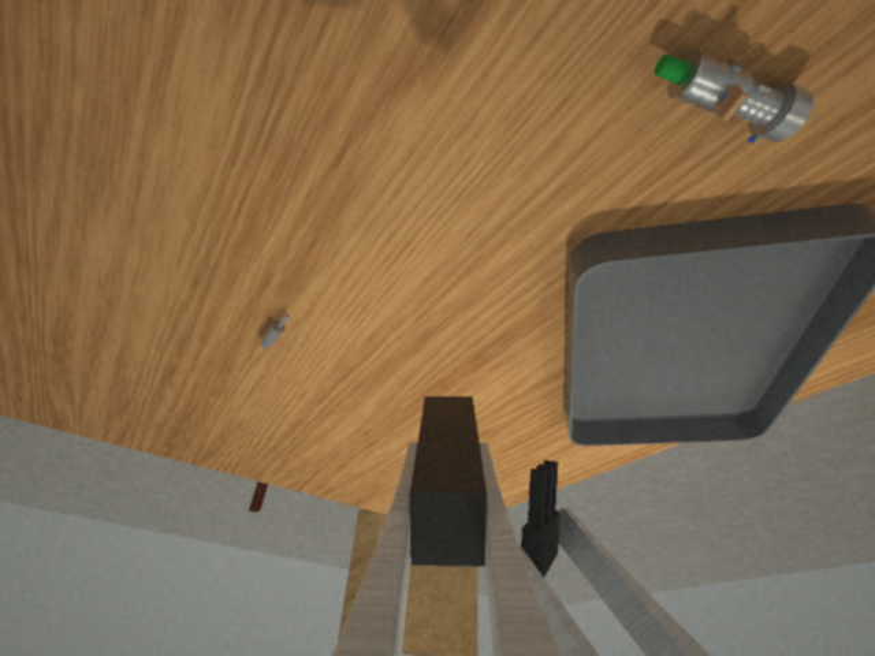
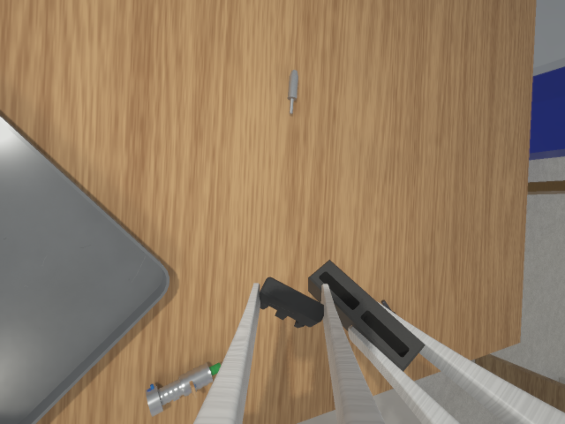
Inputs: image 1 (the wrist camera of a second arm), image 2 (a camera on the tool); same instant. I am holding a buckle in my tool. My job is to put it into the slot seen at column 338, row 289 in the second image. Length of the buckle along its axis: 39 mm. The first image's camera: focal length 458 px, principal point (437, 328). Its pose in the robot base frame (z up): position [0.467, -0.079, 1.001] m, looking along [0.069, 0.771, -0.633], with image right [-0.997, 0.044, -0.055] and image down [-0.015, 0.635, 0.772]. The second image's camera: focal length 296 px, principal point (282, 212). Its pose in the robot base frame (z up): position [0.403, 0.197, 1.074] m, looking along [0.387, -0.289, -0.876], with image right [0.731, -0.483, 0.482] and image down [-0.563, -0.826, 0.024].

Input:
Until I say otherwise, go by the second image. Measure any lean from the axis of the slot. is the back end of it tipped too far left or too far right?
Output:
right
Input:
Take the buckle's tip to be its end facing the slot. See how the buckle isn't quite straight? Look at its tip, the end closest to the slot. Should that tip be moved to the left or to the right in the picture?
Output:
Right
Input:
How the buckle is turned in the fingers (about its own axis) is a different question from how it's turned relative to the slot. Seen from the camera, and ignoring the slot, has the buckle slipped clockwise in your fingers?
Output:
Yes
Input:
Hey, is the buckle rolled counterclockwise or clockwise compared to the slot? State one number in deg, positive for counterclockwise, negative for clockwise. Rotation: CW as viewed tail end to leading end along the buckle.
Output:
25
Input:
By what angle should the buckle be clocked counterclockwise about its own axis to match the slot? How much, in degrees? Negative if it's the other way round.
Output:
-25
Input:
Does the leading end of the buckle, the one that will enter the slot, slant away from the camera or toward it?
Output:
away
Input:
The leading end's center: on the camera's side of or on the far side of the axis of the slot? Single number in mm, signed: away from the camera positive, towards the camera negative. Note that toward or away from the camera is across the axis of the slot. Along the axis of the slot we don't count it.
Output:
-17.6
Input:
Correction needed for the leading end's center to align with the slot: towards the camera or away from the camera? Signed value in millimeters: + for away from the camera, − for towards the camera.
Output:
17.6
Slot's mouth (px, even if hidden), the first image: (453, 469)
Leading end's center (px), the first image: (545, 465)
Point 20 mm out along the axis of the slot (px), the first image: (453, 517)
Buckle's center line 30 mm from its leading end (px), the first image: (540, 542)
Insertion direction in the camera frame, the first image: [0.00, -0.98, -0.20]
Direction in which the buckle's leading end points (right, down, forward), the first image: [0.07, -0.99, 0.08]
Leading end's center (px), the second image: (280, 313)
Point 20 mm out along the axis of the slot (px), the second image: (341, 274)
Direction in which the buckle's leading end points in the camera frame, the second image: [-0.17, 0.48, 0.86]
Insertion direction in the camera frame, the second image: [0.07, 0.62, 0.78]
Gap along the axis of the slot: 3.8 mm
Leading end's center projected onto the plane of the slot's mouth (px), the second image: (281, 315)
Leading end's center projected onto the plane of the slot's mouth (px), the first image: (545, 456)
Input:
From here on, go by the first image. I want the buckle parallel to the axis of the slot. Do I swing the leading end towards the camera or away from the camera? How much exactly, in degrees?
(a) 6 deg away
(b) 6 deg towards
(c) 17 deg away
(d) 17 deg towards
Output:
d
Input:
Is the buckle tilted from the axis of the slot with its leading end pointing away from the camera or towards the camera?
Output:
Away
